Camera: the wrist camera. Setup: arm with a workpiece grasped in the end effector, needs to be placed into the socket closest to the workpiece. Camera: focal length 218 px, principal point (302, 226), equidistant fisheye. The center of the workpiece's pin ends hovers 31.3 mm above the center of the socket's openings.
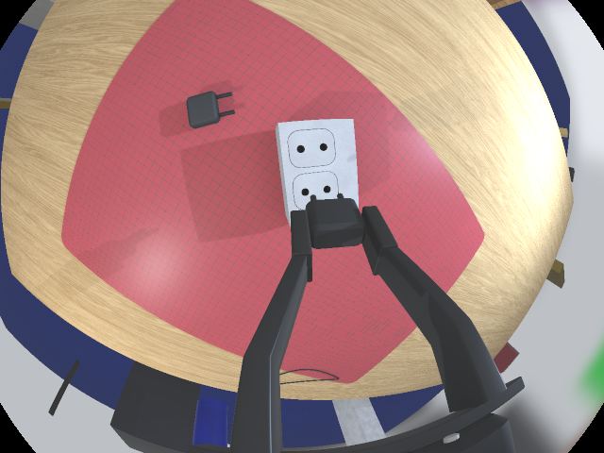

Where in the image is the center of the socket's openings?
(316, 190)

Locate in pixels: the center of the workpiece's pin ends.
(326, 196)

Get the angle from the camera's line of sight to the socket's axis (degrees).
16.4 deg

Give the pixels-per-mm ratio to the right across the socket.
1.2

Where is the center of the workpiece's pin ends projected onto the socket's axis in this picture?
(326, 198)

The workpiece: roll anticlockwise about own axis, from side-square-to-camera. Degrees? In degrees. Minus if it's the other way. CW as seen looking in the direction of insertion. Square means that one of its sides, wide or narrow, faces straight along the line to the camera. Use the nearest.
-15.6

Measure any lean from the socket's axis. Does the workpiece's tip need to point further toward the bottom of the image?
Yes

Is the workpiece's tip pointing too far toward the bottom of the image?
No

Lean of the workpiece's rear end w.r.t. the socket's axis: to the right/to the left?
Left

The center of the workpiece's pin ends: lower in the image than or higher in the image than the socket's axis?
Higher

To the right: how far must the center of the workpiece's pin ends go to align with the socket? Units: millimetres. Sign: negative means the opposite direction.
0.0

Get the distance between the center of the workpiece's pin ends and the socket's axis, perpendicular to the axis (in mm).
1.3 mm

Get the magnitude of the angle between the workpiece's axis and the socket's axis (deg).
21.0 deg
